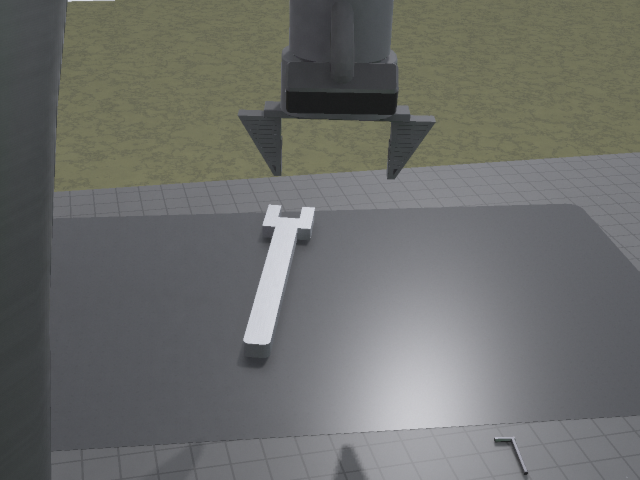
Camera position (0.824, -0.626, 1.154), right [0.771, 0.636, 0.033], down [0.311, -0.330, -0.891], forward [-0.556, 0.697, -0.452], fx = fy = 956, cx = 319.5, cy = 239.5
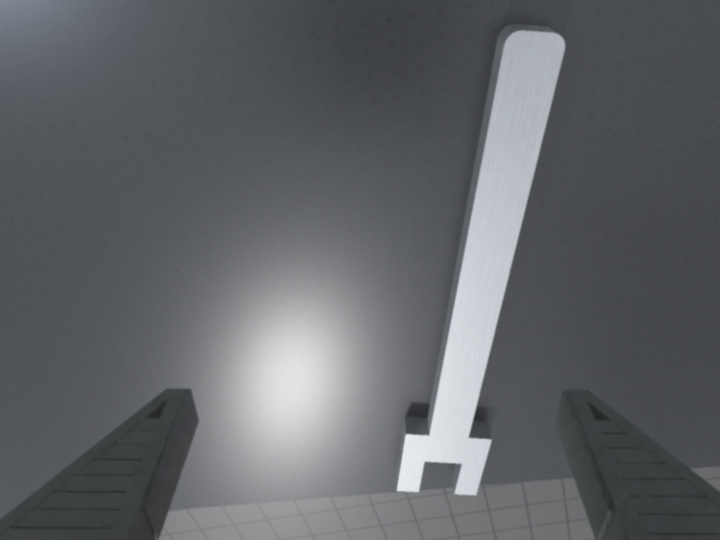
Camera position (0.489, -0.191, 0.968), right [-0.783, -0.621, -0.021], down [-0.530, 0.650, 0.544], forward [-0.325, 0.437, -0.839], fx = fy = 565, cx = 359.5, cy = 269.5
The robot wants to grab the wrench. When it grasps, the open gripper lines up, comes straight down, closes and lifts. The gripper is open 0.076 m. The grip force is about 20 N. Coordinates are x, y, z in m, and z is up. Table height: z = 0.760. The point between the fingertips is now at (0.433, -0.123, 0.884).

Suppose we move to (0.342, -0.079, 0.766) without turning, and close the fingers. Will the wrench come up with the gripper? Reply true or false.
true

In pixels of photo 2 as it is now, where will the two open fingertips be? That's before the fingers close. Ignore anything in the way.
(384, 355) and (547, 356)

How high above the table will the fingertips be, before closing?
0.006 m
